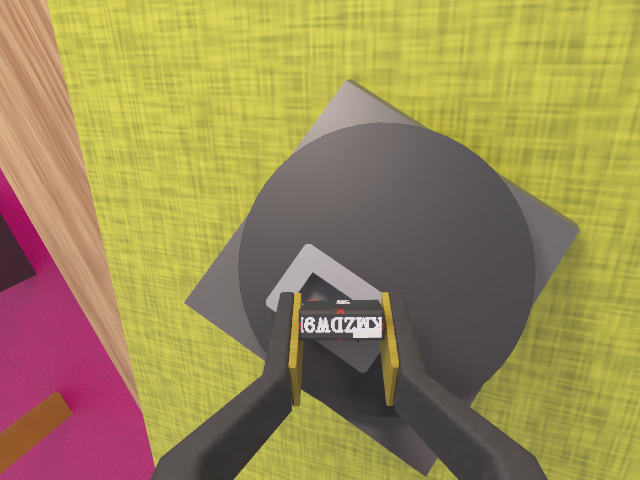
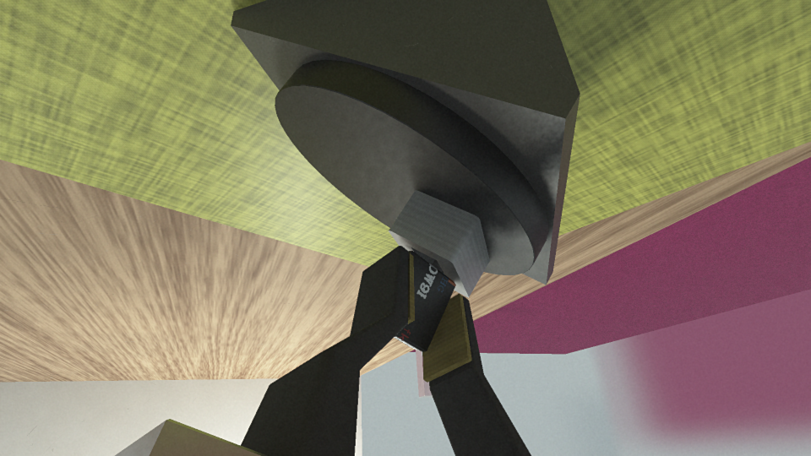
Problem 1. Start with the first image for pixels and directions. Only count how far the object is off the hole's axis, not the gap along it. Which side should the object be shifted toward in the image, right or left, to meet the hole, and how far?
Left, 2.2 mm
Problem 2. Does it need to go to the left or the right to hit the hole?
left
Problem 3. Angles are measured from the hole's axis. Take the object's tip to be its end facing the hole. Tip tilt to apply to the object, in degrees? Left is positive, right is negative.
+2°
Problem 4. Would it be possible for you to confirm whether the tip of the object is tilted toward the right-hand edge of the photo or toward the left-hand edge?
It is tilted toward the right-hand edge.
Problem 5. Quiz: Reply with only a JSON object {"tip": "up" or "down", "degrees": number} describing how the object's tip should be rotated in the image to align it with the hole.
{"tip": "down", "degrees": 8}
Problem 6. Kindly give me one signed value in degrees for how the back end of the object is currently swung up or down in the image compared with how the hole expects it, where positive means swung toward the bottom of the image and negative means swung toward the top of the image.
+8°
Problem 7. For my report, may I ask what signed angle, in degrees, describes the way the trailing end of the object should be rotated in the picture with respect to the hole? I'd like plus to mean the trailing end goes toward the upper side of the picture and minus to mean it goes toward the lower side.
+8°
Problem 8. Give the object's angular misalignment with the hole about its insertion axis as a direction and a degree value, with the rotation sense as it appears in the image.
anticlockwise 35 deg
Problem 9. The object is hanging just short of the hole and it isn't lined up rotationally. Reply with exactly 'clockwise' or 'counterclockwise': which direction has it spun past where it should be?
counterclockwise
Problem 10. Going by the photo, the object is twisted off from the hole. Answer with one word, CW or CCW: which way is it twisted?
CCW
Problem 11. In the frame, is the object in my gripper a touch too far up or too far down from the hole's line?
down
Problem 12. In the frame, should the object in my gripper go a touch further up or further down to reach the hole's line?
up
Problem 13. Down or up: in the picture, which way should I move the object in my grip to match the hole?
up
